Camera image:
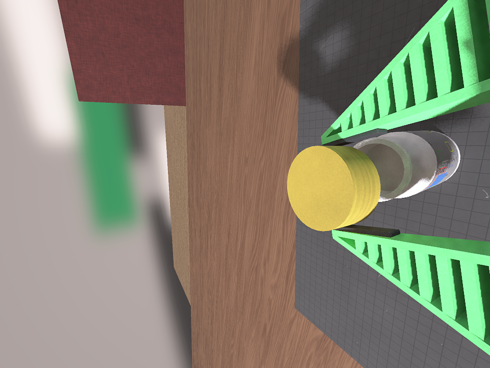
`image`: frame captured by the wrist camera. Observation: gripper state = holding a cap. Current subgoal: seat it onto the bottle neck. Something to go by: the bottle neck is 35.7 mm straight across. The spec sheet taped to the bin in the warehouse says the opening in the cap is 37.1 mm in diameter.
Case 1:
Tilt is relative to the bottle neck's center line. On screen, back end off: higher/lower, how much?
Higher, 5°
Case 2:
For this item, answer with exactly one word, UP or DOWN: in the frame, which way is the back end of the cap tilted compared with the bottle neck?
UP
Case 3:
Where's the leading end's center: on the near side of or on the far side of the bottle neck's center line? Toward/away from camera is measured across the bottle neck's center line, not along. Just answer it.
far side
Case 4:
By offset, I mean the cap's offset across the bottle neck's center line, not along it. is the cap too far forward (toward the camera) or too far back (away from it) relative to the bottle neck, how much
too far back, 6.3 mm
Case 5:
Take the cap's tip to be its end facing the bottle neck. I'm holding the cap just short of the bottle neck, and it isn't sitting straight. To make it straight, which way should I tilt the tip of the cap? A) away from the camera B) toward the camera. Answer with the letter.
A
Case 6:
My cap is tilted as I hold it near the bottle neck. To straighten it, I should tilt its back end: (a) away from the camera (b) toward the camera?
b
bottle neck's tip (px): [373, 170]
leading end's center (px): [340, 185]
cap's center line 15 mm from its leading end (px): [320, 188]
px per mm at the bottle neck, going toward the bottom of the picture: 1.8
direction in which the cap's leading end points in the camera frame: [0.88, -0.08, 0.48]
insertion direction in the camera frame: [0.83, -0.15, 0.53]
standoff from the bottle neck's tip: 23.0 mm
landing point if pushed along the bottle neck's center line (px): [364, 179]
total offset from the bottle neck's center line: 7.3 mm
